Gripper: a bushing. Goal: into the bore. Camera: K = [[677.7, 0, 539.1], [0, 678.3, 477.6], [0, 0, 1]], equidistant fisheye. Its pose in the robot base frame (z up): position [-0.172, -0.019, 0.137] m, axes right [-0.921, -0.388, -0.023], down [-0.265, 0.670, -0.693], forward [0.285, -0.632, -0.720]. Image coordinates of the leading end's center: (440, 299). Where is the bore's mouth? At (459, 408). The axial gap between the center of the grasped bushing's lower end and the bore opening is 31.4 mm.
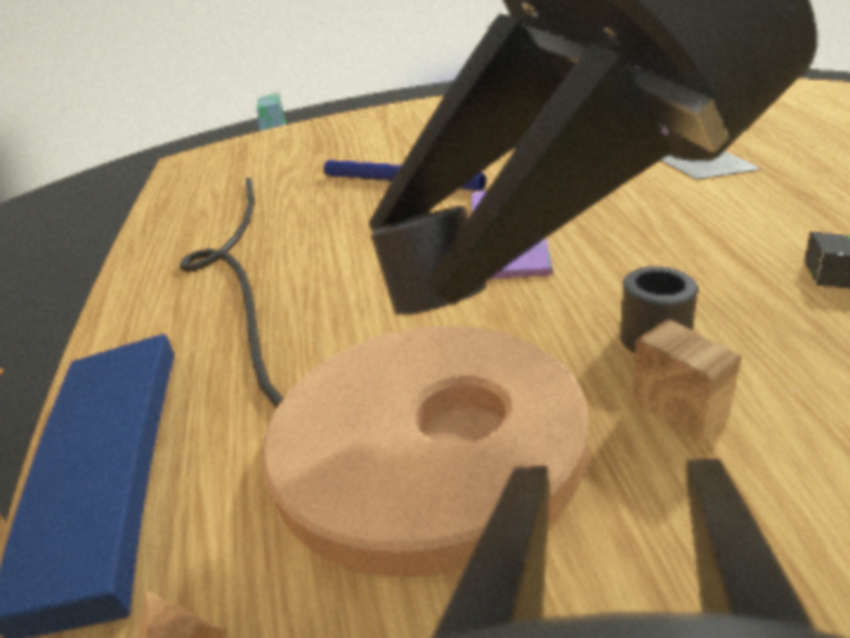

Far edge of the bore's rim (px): (455, 380)
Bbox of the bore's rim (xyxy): [414, 380, 505, 439]
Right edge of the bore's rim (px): (505, 401)
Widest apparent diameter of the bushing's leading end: 97 px
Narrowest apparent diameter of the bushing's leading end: 17 px
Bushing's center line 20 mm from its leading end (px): (419, 228)
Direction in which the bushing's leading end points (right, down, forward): [0.23, 0.86, 0.45]
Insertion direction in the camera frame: [0.02, 0.69, 0.72]
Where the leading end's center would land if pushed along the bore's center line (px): (452, 389)
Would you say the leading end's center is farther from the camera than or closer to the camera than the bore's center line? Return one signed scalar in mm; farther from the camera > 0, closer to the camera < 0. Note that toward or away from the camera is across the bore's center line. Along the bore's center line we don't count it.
9.1
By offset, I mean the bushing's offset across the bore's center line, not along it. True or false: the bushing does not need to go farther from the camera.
True
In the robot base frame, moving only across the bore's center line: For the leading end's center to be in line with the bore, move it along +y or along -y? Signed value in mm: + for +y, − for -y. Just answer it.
6.8
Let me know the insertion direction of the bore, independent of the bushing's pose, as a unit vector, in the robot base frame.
[0.00, 0.00, -1.00]
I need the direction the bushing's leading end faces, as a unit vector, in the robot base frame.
[-0.31, 0.20, -0.93]
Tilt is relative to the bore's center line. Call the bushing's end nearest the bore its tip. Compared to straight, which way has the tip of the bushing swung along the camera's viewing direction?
Toward the camera
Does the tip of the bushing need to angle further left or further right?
Further left
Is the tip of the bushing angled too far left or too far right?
Too far right
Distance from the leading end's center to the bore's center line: 9.2 mm
